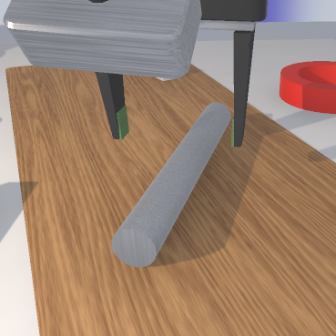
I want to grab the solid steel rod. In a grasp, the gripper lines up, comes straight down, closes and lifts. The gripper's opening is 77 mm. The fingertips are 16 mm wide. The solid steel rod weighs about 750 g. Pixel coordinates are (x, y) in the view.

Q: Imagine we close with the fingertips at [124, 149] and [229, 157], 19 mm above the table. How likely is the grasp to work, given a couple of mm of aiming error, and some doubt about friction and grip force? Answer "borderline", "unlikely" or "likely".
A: borderline
